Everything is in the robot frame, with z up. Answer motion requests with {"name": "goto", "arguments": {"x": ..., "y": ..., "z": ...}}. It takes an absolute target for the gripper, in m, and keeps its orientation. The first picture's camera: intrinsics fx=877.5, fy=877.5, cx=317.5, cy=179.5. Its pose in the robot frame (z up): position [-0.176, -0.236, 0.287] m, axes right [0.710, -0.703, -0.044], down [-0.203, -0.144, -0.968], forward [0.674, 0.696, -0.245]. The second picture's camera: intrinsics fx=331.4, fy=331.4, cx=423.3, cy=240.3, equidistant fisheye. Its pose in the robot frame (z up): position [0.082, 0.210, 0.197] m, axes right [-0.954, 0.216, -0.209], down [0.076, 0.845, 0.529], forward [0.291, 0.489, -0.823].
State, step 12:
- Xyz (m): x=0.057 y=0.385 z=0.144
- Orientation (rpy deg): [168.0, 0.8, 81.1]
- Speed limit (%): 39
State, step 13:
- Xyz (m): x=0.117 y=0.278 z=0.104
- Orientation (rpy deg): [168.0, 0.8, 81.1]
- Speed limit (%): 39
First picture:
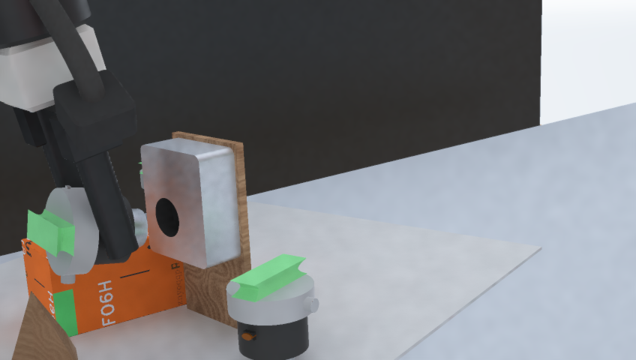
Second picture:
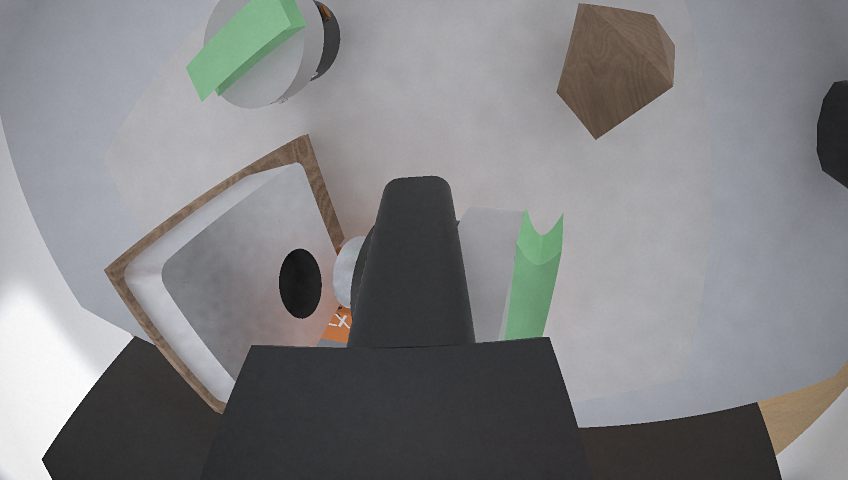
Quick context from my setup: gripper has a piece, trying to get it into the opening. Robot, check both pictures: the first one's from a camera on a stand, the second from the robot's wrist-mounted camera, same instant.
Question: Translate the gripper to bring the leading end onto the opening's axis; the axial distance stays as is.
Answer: {"name": "goto", "arguments": {"x": 0.117, "y": 0.283, "z": 0.104}}
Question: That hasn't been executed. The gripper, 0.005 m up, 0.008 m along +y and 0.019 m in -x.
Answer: {"name": "goto", "arguments": {"x": 0.098, "y": 0.286, "z": 0.109}}
